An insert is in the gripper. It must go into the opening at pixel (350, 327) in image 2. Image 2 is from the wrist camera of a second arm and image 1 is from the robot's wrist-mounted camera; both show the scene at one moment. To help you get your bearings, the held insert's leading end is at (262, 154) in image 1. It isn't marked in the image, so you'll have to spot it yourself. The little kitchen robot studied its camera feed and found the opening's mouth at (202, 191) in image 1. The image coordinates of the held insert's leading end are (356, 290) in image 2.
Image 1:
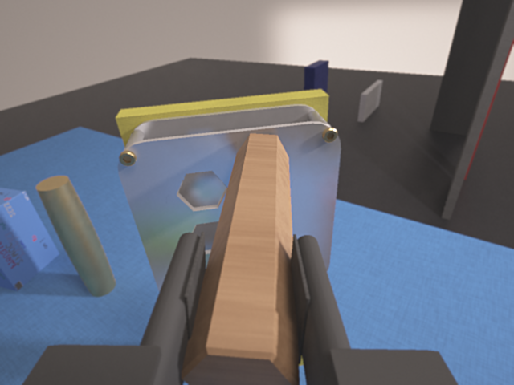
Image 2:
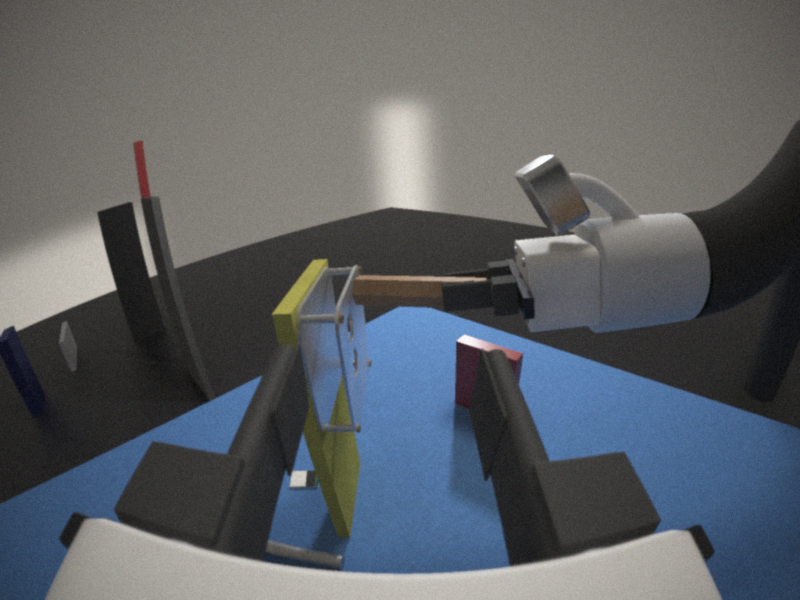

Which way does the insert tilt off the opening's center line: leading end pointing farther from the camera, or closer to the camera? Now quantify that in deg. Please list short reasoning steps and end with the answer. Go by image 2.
If it were straight, the insert would be seen about 81° from end-on
It's seen about 69° from end-on
Its tail end leans 81 - 69 = 12° closer to the camera, so its leading end points farther from the camera
Final answer: 12 degrees farther

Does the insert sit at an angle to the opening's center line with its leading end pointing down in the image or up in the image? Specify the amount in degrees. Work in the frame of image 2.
4 degrees up

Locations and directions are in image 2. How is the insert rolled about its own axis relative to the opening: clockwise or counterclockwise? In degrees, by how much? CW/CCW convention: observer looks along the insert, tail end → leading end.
6 degrees clockwise

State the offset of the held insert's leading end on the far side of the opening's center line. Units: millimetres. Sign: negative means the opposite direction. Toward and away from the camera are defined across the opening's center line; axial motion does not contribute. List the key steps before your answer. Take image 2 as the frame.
Image 2: leading end at (356, 290), opening at (350, 327)
Image 1: leading end at (262, 154), opening at (202, 191)
Let g be the gap along the axis, d the offset away from image 2's camera, and s the offset downward in image 2
s ≈ -24.4 mm
In image 2 it looks 5.0 mm out along the axis: 0.98 g + 0.18 d + 0.01 s = 5.0
In image 1 it looks 23.4 mm across the axis (right is positive): 0.96 d - 0.28 s = 23.4
Solving: g = 2.2 mm, d = 17.3 mm
Final answer: 17.3
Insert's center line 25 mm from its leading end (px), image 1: (258, 188)
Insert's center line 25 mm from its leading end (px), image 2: (392, 291)
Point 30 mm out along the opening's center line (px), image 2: (398, 326)
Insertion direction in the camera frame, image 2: [-1.00, 0.04, 0.05]
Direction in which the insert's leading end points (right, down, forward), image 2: [-0.97, -0.03, 0.24]
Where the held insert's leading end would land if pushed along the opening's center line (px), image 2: (353, 290)
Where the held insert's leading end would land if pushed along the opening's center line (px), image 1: (261, 152)
